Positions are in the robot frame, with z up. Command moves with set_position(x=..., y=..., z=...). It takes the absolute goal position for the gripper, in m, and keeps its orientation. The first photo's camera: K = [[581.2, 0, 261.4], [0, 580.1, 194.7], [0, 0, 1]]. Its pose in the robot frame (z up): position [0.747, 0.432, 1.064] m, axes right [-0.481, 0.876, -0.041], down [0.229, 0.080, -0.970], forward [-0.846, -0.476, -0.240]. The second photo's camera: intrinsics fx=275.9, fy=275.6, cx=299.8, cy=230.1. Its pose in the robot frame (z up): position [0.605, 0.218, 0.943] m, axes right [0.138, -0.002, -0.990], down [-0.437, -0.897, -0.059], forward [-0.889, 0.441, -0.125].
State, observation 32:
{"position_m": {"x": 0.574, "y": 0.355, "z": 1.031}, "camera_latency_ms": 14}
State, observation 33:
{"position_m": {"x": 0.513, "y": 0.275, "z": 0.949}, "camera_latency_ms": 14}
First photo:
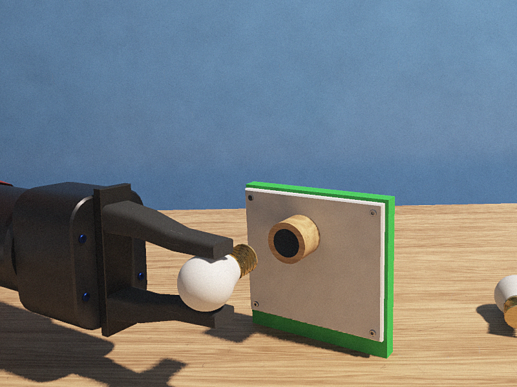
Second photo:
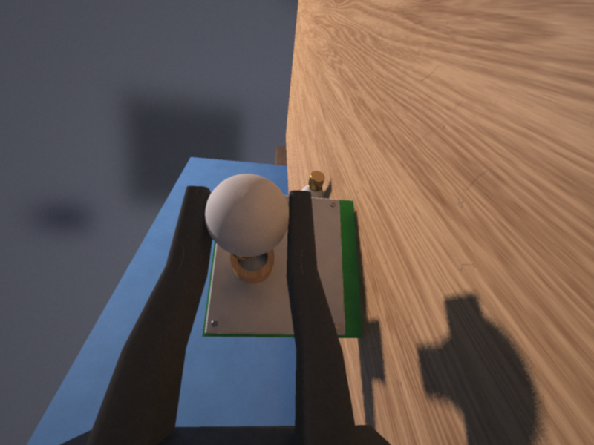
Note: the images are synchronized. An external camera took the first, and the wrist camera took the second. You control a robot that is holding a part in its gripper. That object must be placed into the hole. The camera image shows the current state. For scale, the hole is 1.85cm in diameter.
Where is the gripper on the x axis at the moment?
0.513 m

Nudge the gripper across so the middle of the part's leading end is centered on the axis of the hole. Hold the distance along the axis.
set_position(x=0.513, y=0.279, z=0.947)
